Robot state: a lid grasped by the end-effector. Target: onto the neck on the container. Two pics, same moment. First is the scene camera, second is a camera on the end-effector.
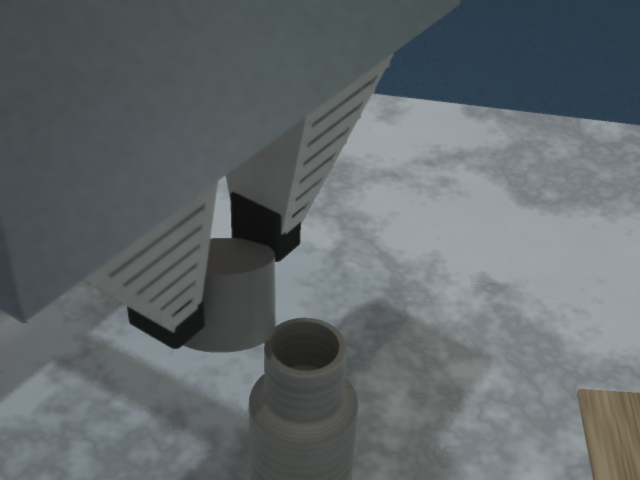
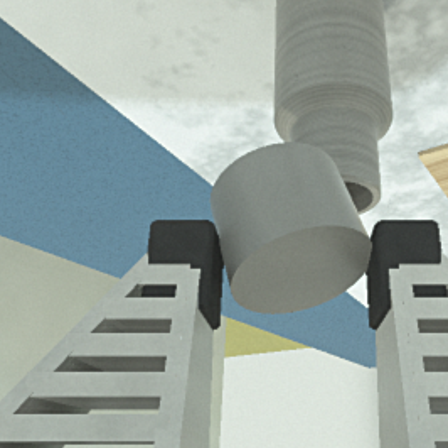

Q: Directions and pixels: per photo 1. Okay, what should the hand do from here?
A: Swing the lid's tail end 20.6° toward the viewer, pivoting on its leading end. Move the lid 20.1 mm to the right and 0.8 mm away from the viewer. Then guide it straight on.

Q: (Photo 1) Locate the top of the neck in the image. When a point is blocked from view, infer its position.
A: (305, 345)

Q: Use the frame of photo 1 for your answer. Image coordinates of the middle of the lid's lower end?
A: (223, 330)

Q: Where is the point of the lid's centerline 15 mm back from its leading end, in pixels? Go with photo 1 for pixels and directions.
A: (222, 272)

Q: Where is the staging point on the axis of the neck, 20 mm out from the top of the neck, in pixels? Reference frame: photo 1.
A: (307, 286)

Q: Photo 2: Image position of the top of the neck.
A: (335, 200)

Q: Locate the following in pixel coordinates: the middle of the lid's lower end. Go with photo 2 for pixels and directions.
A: (275, 192)

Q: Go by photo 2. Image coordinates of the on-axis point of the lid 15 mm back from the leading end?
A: (296, 254)

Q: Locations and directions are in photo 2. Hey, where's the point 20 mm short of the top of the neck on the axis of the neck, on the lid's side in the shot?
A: (338, 285)

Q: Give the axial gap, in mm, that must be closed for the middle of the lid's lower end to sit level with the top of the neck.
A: 6.4 mm

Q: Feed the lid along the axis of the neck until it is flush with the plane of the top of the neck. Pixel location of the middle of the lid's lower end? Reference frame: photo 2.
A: (275, 163)

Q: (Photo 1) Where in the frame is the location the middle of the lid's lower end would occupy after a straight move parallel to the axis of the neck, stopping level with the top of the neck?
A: (224, 348)
